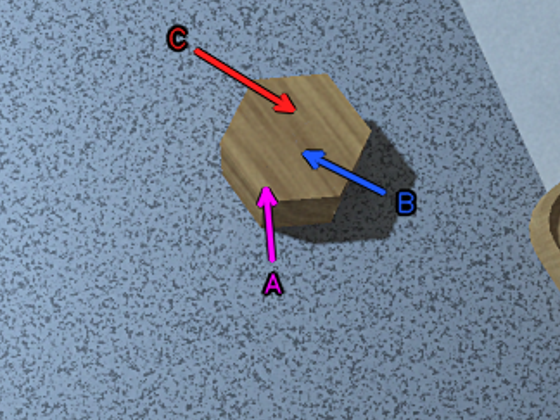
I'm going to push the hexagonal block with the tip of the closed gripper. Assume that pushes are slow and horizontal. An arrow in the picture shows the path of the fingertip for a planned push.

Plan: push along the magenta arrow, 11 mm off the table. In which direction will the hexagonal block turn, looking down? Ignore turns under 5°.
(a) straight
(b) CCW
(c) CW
c

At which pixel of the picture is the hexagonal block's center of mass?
(292, 153)

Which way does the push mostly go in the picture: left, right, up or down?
up

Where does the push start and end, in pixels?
From (272, 259) to (266, 190)
